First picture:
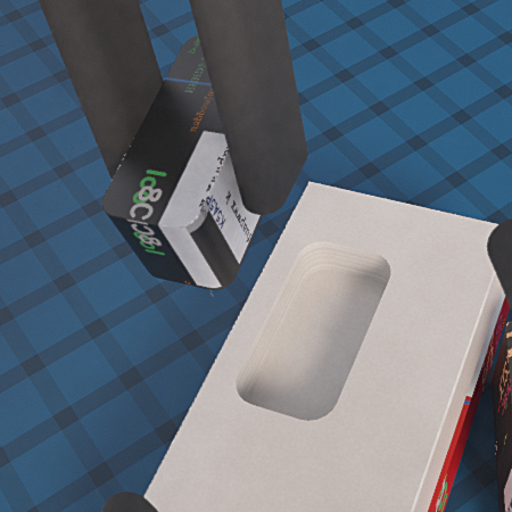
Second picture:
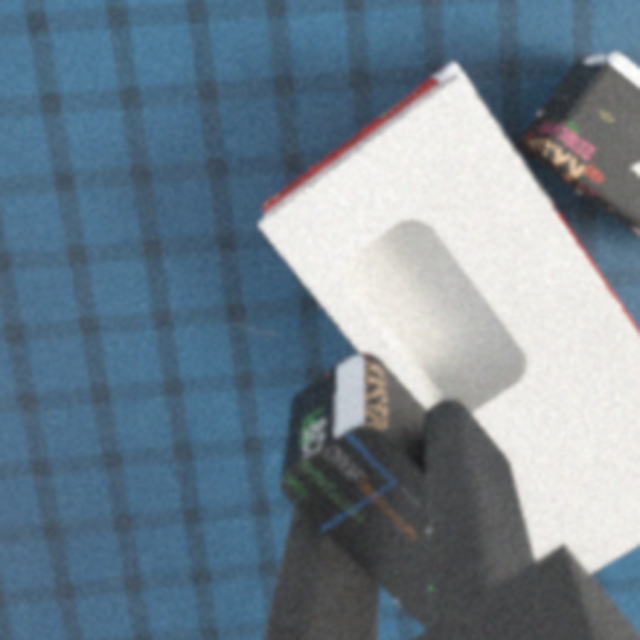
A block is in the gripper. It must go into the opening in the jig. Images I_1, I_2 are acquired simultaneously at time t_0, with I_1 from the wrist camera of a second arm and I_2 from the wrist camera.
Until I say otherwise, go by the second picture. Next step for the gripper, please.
Swing the block's back end 2° left and 9° toward the camera, pivoting on its leading end. Move the block 8.8 mm right and 9.2 mm toward the camera. Then slide it straight in.
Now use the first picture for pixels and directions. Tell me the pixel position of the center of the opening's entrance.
(316, 324)
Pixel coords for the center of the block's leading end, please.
(225, 192)
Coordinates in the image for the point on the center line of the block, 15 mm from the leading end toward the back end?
(202, 146)
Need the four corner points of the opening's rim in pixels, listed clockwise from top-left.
(307, 236), (398, 258), (326, 427), (226, 396)
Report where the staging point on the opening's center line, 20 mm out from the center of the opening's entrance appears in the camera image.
(305, 272)
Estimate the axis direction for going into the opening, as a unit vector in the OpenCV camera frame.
[0.10, 0.65, 0.75]
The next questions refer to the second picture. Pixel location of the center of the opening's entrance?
(436, 321)
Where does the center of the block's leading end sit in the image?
(399, 453)
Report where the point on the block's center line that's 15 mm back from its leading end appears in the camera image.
(403, 507)
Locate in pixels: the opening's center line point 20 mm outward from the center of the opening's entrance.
(440, 352)
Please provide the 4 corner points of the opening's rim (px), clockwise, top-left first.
(331, 270), (418, 207), (538, 370), (453, 426)
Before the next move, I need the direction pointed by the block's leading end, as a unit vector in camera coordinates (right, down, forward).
[-0.04, -0.44, 0.90]
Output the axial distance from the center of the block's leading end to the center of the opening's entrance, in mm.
45.2 mm
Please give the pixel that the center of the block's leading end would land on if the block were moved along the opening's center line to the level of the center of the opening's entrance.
(399, 361)
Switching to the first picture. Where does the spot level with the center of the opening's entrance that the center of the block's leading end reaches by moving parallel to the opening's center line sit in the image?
(261, 321)
